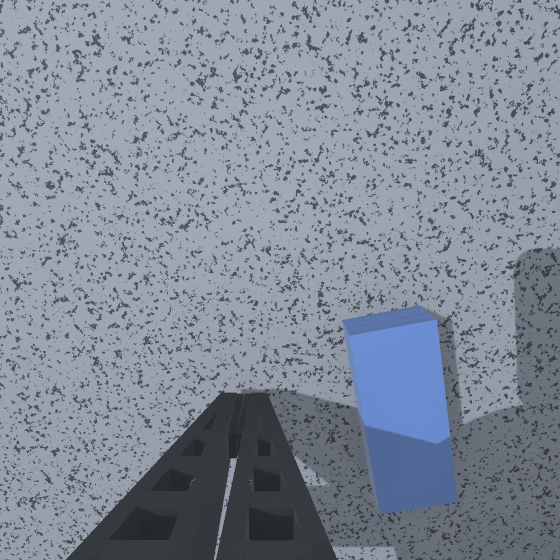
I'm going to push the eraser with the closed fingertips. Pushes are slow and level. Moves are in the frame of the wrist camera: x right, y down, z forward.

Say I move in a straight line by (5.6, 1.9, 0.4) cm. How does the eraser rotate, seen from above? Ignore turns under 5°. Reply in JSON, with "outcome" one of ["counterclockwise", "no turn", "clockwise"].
{"outcome": "counterclockwise"}

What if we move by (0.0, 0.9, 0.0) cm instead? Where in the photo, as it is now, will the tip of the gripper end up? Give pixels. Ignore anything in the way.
(244, 438)

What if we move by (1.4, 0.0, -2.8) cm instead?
(304, 457)
